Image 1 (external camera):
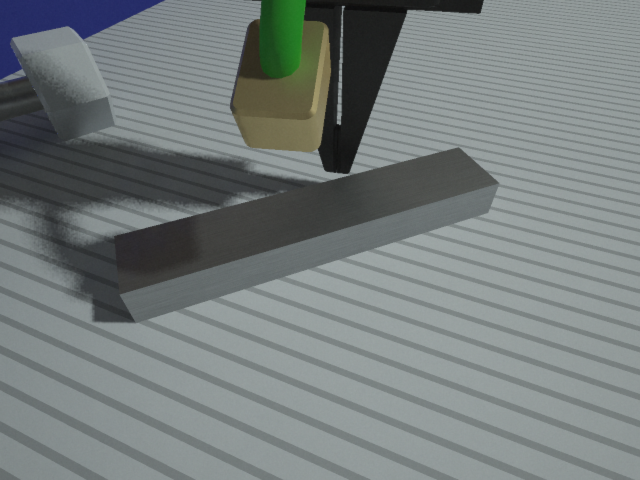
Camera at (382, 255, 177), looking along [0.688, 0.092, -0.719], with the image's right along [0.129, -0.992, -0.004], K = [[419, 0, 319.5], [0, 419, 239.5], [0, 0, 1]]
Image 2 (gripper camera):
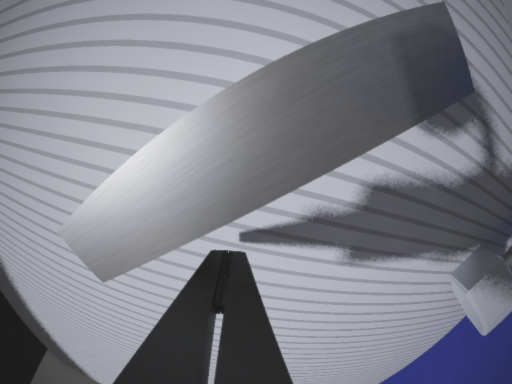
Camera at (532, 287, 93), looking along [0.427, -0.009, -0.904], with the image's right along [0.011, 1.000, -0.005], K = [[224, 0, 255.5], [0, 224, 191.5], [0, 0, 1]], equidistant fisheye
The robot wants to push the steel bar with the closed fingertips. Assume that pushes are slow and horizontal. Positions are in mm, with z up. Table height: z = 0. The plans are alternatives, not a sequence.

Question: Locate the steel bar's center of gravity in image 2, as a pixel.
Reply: (234, 150)

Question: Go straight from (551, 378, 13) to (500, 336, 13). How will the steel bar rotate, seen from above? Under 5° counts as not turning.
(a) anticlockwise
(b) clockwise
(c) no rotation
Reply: a

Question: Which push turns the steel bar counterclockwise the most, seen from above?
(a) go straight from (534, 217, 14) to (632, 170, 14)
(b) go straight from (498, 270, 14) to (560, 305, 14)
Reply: (a)

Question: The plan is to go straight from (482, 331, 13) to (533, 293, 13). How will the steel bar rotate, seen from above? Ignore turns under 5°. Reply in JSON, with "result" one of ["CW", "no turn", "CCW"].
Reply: {"result": "CW"}

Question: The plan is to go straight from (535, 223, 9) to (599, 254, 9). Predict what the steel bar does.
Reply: It slides, and turns counterclockwise by about 30° (seen from above).
